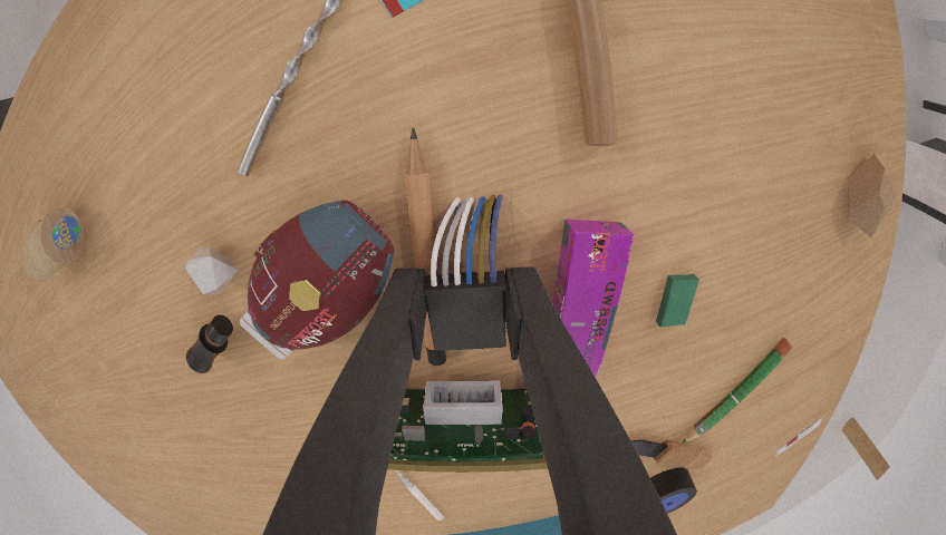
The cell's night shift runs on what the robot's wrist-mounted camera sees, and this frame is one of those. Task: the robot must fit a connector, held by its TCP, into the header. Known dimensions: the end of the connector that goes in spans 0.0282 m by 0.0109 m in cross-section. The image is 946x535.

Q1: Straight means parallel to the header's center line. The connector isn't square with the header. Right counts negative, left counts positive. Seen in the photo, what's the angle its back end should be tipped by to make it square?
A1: -5°
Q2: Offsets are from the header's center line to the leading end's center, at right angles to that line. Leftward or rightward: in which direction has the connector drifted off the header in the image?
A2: Rightward
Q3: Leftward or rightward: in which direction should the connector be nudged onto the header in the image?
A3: Leftward
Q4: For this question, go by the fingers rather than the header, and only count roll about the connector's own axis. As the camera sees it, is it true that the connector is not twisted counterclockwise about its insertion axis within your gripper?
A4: Yes
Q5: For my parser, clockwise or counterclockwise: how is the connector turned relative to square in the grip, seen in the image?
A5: clockwise
